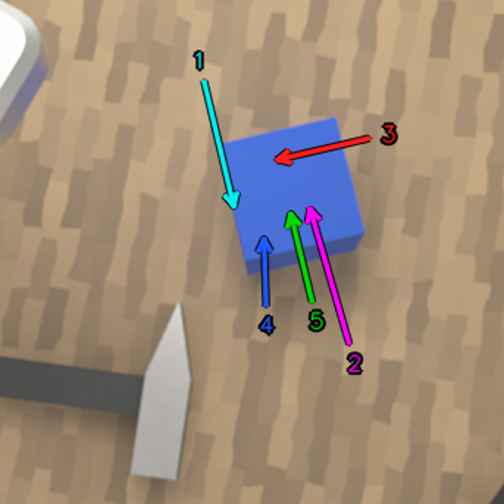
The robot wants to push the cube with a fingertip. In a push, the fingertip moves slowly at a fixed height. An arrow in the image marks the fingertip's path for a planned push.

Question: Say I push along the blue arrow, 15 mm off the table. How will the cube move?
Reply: It slides, and turns clockwise by about 25° (seen from above).
